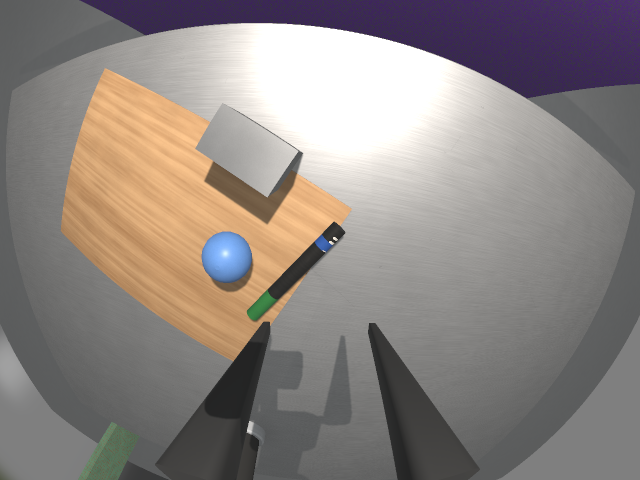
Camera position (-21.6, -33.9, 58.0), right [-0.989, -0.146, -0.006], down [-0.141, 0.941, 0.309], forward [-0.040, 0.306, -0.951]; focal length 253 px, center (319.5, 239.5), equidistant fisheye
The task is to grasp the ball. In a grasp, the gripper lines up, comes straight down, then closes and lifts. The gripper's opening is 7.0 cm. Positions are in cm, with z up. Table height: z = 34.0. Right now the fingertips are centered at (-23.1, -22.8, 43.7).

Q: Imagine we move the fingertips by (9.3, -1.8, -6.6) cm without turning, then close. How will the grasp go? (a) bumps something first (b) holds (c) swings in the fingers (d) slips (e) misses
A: b

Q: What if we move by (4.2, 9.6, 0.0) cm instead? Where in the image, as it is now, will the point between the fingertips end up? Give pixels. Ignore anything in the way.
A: (259, 397)

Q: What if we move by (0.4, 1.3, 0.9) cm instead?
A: (311, 349)

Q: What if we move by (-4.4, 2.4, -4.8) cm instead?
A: (362, 321)

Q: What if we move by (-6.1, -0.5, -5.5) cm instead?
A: (385, 292)

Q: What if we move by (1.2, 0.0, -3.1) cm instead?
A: (304, 302)

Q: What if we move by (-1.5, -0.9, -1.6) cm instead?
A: (341, 307)

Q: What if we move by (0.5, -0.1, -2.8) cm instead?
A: (313, 304)
